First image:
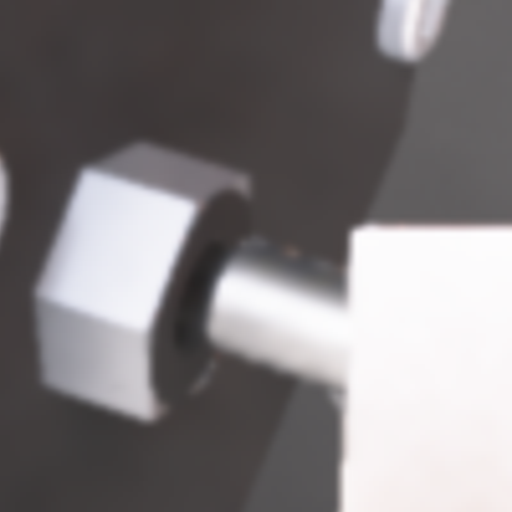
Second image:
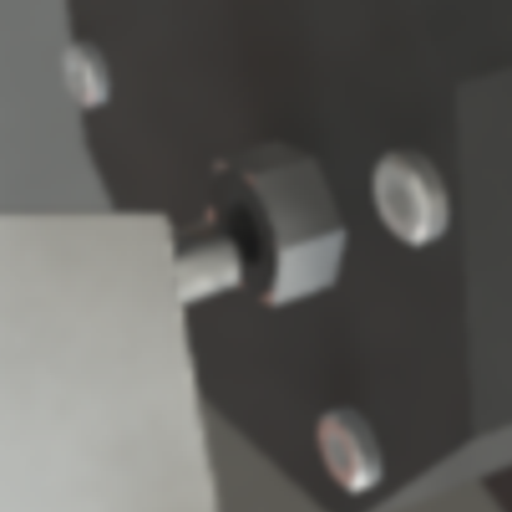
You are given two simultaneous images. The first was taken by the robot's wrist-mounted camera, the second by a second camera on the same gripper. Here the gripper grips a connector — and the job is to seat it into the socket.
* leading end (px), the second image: [229, 249]
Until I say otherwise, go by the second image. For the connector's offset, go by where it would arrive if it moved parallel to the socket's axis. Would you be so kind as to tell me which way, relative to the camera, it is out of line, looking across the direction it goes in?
Away from the camera
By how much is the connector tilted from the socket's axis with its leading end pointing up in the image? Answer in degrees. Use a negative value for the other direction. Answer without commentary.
2
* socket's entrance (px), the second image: [244, 231]
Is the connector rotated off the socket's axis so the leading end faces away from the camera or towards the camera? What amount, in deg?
1° away
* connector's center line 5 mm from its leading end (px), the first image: [316, 321]
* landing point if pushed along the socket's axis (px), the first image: [197, 280]
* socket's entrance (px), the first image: [200, 296]
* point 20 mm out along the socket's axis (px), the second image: [22, 304]
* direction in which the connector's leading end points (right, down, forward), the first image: [-0.91, -0.29, 0.29]
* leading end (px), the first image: [222, 288]
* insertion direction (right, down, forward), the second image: [0.91, -0.26, 0.31]
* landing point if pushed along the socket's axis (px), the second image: [243, 244]
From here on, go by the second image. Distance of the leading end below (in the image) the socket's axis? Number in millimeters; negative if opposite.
1
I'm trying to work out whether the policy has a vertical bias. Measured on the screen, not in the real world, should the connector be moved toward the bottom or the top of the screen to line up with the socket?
Top
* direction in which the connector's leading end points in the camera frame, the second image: [0.90, -0.28, 0.33]
